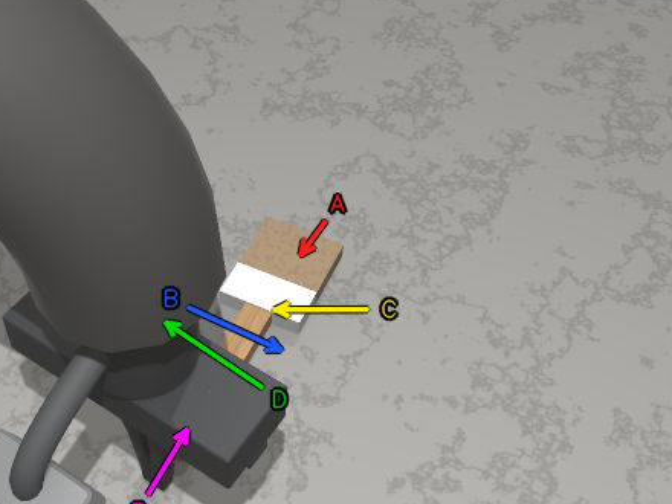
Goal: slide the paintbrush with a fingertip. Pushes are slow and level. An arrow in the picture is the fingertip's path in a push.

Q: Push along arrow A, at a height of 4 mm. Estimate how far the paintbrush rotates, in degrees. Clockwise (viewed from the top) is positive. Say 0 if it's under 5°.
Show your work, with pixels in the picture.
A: The push goes from (325, 221) to (301, 254).
In the picture, it goes mostly down.
The center of mass is at (260, 310).
The push's line passes through the center of mass.
Pushing down, through the center of mass, slides it with almost no turn.
Answer: 0
